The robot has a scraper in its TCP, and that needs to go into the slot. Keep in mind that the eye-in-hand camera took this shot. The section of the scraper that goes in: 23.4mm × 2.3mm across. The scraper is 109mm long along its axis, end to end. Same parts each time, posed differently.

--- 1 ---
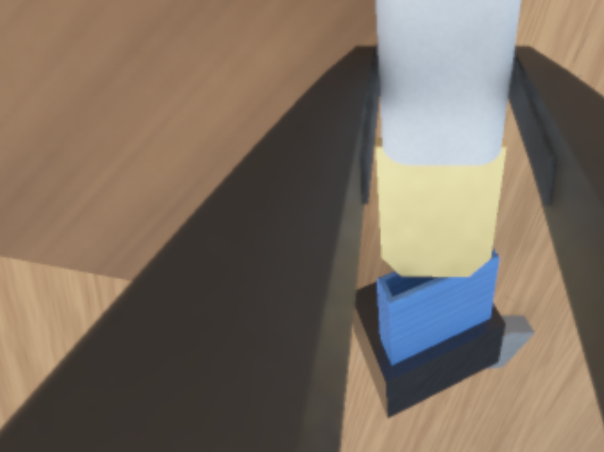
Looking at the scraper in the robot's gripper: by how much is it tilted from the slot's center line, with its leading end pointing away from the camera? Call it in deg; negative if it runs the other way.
0.0

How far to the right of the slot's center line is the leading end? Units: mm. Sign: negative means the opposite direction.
-0.8

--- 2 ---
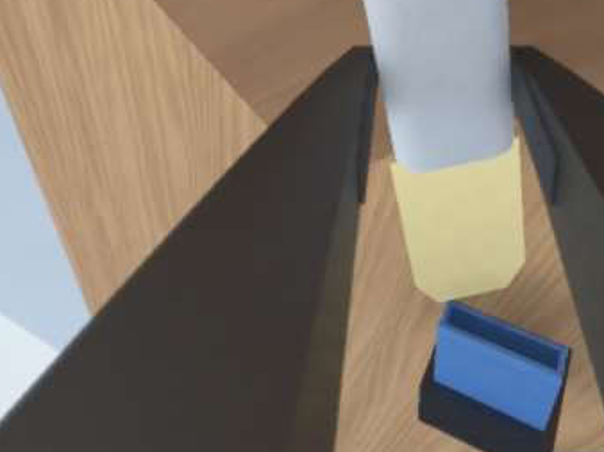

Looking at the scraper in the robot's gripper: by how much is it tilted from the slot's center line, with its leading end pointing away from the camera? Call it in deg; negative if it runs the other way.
-3.2

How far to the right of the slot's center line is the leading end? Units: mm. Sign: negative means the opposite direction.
-7.9

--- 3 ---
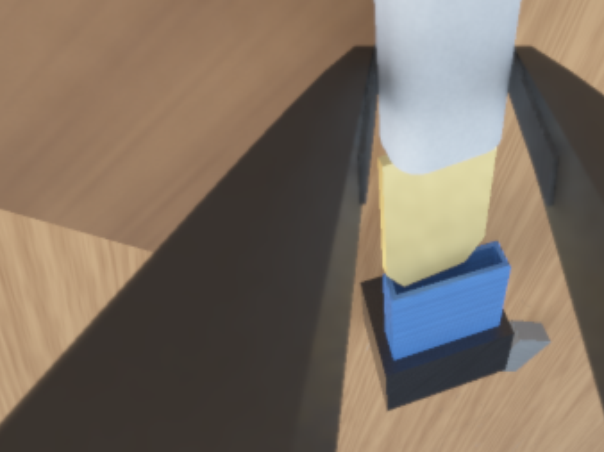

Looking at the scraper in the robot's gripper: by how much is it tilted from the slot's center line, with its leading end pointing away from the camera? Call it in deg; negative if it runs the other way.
-0.9

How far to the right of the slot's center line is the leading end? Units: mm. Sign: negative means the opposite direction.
-3.0

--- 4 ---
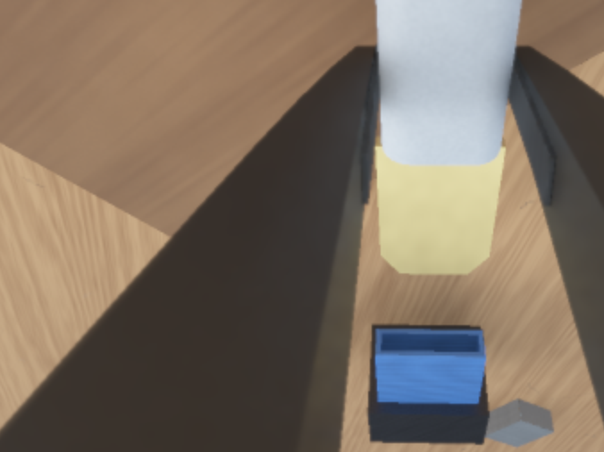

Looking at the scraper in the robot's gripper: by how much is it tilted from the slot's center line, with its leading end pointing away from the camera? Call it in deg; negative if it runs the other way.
0.0

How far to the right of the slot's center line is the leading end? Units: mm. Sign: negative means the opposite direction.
0.0

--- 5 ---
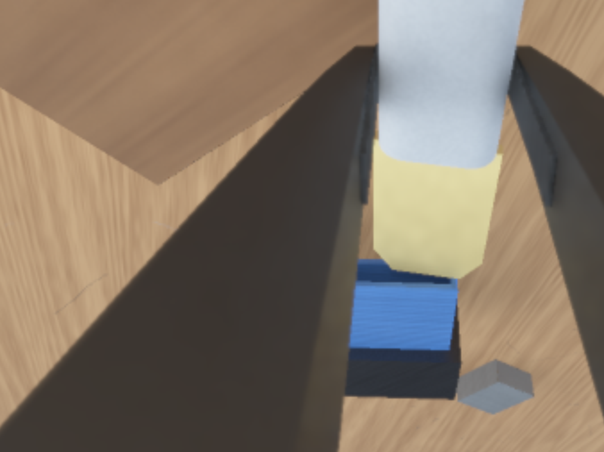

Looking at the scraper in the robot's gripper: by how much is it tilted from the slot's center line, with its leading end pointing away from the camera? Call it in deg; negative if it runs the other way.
0.0

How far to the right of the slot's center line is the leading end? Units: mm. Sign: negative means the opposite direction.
+7.1

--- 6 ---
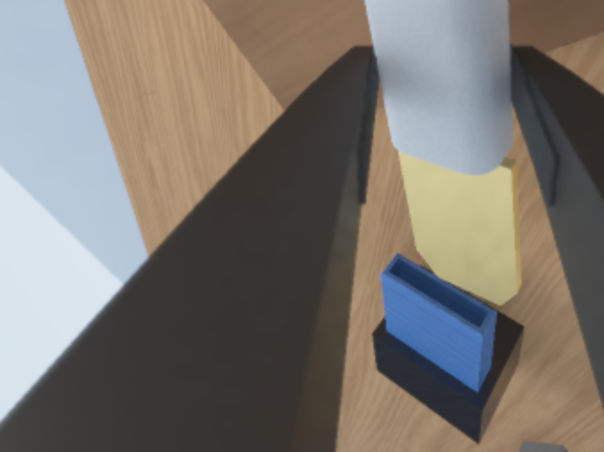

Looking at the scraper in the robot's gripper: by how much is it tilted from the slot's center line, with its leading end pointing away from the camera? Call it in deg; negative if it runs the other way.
-2.9

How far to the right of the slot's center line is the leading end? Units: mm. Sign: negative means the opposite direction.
+7.4

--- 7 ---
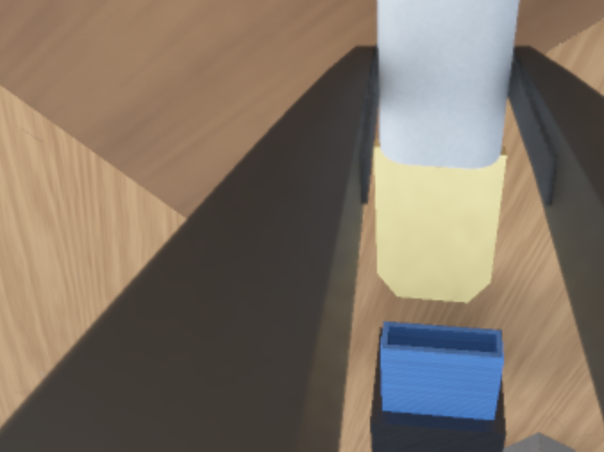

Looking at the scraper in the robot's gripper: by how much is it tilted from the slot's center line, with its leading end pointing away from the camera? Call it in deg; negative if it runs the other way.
-1.6

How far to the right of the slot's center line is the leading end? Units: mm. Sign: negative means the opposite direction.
-2.7

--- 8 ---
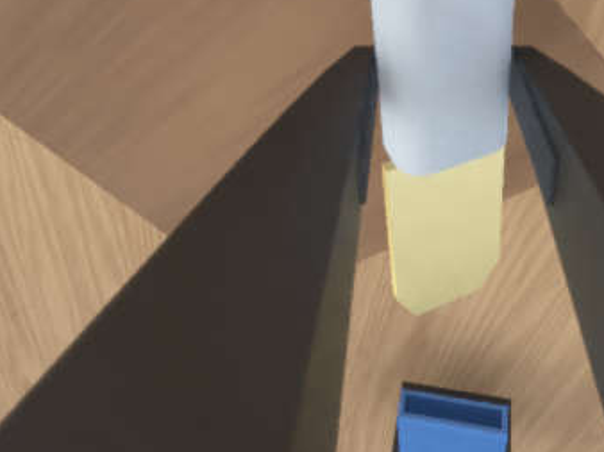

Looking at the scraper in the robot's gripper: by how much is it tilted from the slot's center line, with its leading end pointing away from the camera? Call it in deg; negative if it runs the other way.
-3.4

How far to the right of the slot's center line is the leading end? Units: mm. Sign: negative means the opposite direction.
-2.2
